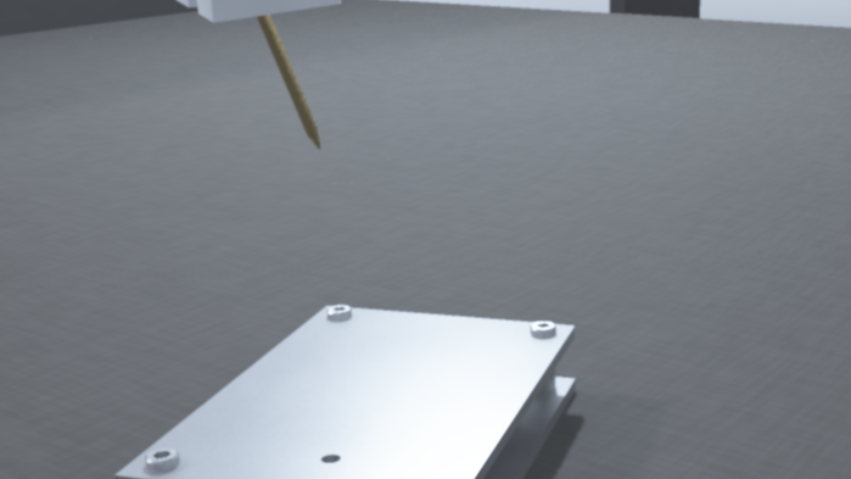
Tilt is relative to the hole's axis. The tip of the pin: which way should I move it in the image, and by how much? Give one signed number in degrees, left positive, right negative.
18°
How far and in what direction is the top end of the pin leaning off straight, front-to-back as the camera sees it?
8° toward the camera
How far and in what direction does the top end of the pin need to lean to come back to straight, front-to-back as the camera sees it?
8° away from the camera
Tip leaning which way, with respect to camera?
Away from the camera.
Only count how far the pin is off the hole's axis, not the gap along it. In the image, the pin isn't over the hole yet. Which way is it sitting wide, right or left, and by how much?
Right, 2 mm
